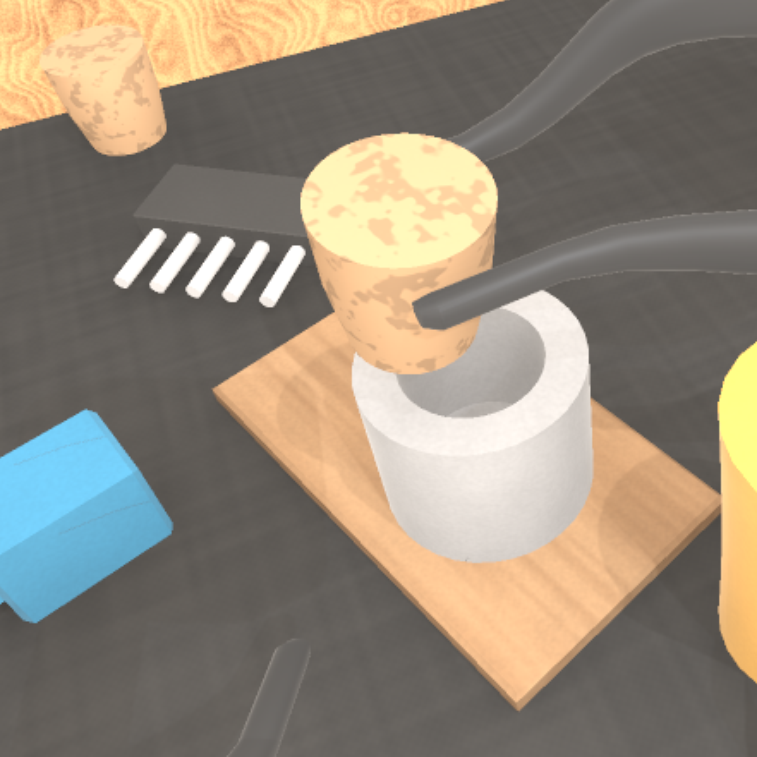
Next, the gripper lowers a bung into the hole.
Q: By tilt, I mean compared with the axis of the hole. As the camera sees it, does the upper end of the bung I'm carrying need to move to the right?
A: No

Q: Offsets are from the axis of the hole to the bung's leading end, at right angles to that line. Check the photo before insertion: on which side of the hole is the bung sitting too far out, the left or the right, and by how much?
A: The left, 7 mm

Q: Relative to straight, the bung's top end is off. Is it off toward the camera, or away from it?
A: toward
